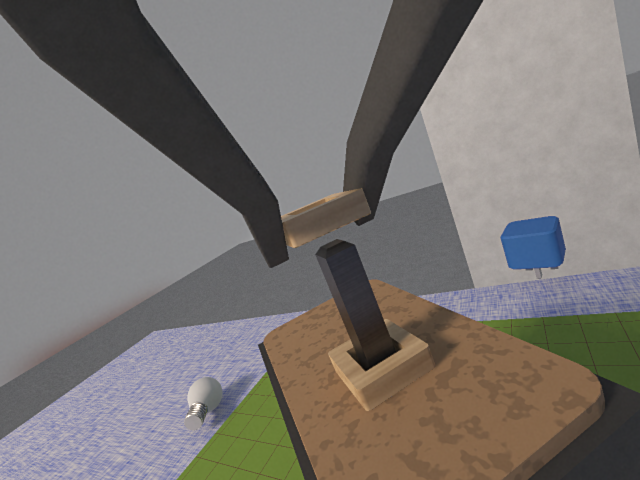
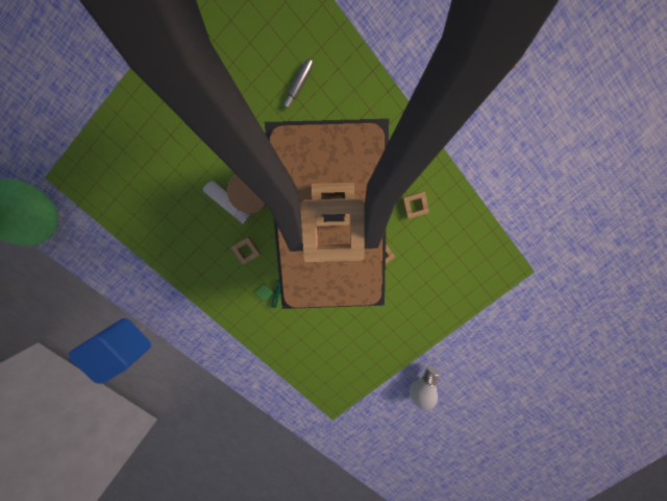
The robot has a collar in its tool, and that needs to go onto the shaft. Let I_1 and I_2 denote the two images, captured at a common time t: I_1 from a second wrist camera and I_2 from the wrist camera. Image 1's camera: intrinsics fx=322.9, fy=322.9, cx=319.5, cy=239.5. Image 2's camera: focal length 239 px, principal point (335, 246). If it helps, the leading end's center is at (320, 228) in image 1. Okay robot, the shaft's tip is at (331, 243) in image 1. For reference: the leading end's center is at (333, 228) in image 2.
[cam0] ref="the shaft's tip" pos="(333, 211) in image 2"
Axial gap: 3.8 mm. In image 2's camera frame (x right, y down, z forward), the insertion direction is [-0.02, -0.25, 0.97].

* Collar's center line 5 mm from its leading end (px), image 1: (314, 212)
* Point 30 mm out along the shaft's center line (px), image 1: (288, 134)
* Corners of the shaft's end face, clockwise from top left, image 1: (320, 246), (336, 238), (344, 240), (326, 248)
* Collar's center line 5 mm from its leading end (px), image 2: (333, 230)
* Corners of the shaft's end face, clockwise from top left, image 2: (327, 205), (340, 204), (340, 217), (327, 218)
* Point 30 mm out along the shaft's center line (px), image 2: (334, 223)
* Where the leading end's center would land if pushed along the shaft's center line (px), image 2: (333, 226)
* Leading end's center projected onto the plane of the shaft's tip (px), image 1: (325, 240)
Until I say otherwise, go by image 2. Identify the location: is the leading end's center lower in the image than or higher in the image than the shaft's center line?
Lower
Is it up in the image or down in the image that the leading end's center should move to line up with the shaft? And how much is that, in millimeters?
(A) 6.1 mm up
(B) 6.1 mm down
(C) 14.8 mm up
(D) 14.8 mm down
A
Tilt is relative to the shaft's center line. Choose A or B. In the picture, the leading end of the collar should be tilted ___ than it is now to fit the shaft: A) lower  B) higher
A
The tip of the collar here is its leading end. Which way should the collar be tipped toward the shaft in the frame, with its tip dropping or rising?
dropping
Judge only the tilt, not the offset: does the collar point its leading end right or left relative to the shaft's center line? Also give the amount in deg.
Right, 1°
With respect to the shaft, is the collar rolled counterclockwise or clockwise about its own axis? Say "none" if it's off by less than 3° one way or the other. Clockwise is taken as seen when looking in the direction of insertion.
none
